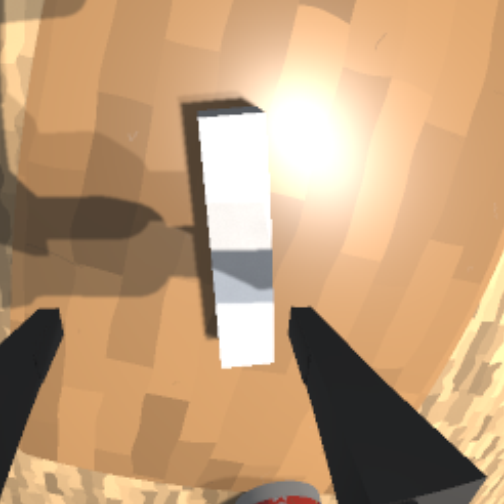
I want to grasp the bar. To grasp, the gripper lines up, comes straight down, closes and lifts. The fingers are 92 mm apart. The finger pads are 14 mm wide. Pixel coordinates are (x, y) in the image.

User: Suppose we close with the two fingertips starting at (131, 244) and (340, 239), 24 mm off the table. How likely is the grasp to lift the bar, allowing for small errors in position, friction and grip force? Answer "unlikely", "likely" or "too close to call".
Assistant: too close to call
